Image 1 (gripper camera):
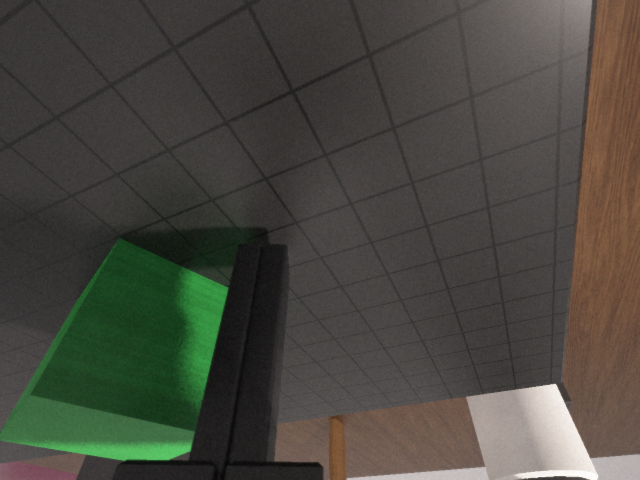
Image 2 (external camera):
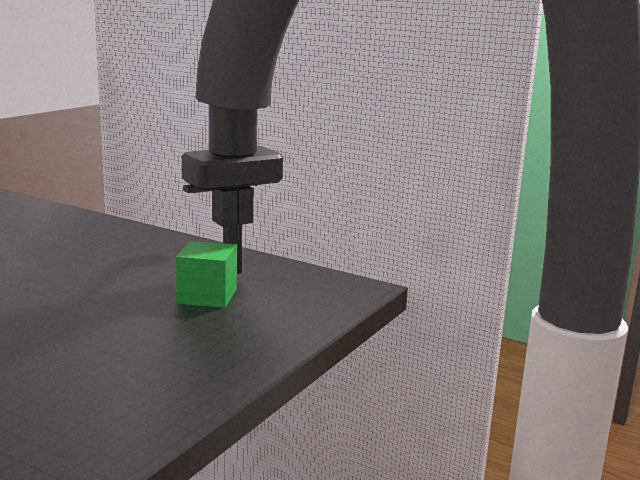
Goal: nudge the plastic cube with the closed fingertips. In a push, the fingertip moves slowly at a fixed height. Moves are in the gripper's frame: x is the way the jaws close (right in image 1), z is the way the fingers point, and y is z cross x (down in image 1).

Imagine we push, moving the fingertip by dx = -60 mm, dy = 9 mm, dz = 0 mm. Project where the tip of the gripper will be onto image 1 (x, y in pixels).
[92, 275]

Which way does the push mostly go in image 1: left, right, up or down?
left

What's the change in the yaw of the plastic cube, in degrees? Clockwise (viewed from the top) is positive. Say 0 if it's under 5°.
-35
